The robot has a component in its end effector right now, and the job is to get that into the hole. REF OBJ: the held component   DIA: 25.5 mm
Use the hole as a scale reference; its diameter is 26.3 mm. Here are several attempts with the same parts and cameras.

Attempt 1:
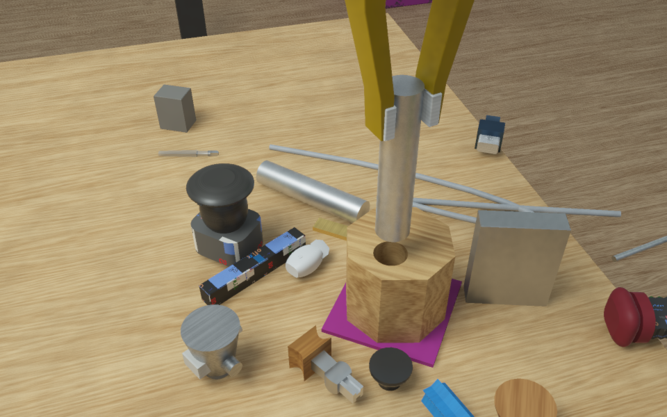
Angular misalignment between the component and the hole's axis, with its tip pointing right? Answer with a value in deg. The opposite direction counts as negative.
0
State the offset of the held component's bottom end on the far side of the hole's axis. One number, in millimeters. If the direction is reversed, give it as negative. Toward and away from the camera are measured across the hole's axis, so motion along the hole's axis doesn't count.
0.0
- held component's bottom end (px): (392, 230)
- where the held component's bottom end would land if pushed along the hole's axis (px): (390, 253)

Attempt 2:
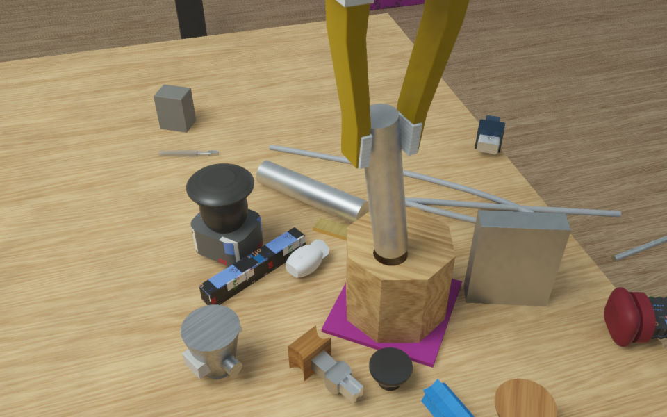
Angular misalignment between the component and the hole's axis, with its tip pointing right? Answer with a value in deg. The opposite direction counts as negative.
7
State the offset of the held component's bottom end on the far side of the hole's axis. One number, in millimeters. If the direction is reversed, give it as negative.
0.3
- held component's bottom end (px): (391, 245)
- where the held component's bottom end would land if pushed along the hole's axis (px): (390, 253)

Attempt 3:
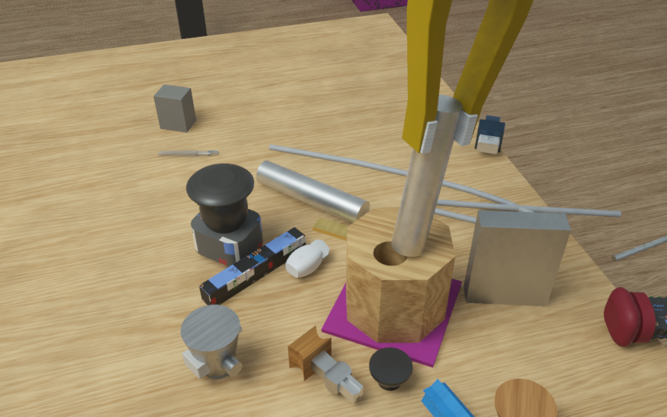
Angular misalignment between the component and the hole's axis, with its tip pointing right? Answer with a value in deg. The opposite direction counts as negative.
-7
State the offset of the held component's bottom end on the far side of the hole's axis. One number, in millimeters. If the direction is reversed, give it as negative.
6.2
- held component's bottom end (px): (407, 245)
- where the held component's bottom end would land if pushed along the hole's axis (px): (407, 249)

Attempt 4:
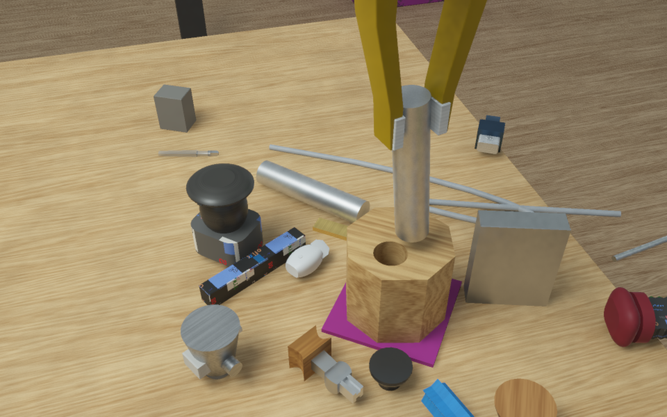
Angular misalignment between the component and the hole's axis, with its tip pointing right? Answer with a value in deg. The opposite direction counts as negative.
5
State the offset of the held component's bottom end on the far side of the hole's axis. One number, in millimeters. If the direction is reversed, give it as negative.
12.3
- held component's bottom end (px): (412, 230)
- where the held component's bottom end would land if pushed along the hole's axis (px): (410, 244)

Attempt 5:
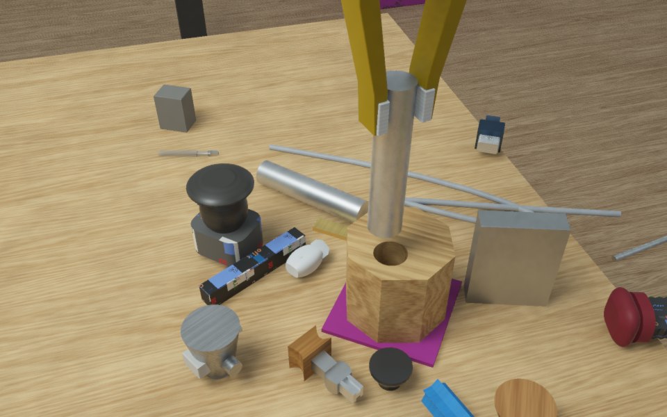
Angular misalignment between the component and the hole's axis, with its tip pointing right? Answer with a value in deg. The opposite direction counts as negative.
-1
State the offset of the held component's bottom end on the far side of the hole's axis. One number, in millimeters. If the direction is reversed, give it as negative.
2.2
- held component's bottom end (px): (384, 226)
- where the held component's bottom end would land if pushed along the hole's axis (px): (382, 250)

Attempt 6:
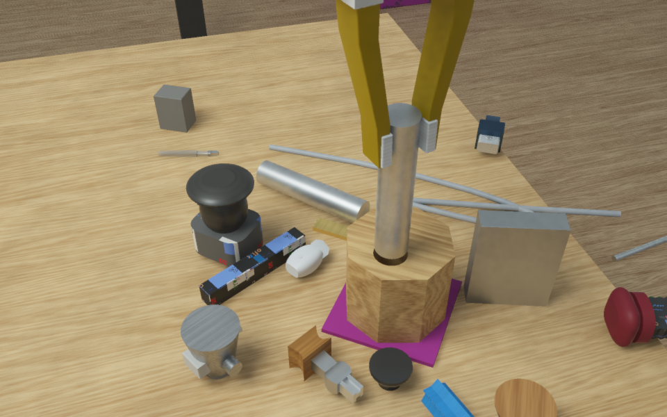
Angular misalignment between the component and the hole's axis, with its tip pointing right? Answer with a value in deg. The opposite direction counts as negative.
0
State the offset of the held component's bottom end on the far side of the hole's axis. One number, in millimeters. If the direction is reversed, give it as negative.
0.1
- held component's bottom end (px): (391, 246)
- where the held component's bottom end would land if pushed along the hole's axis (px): (390, 253)

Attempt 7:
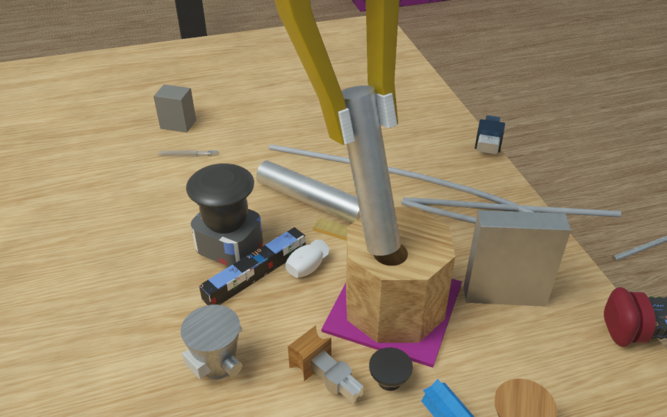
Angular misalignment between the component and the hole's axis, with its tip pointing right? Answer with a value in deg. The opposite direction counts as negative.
12
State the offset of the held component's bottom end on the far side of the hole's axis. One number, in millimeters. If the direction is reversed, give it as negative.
-2.9
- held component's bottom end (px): (383, 246)
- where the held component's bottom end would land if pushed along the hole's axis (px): (383, 255)

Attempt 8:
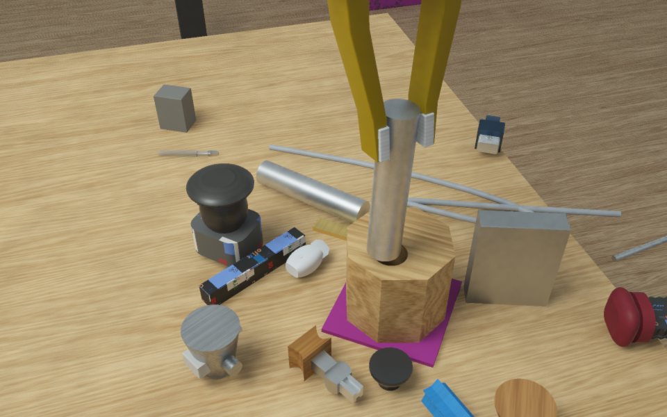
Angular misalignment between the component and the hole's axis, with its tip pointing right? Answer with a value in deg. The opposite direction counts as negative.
-2
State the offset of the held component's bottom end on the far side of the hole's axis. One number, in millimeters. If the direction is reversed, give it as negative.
-4.3
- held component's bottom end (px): (383, 249)
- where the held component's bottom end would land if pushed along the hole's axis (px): (383, 256)
